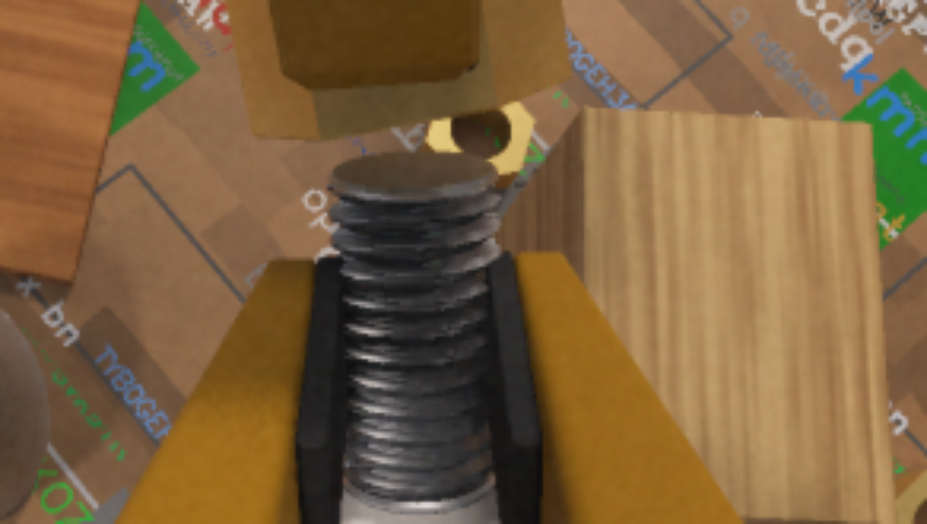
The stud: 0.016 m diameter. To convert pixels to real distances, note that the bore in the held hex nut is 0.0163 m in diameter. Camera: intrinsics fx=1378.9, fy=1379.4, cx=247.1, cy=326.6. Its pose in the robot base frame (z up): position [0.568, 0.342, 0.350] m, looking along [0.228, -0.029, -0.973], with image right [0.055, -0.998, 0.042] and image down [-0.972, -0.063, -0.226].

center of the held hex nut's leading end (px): (409, 108)
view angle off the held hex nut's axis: 84°
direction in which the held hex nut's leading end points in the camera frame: [0.19, 0.95, 0.24]
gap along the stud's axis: 4.8 mm
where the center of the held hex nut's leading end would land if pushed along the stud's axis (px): (410, 160)
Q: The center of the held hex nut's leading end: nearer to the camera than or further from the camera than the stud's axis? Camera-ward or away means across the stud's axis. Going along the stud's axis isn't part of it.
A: further
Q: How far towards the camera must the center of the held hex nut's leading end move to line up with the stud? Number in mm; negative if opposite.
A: 3.2
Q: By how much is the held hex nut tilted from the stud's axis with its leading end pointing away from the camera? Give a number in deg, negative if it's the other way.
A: -5
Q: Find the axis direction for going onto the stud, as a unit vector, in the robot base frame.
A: [-0.83, -0.13, -0.54]
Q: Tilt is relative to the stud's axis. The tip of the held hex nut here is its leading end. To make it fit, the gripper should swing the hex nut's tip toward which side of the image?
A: Left
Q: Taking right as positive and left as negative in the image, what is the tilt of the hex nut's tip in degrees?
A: 8°
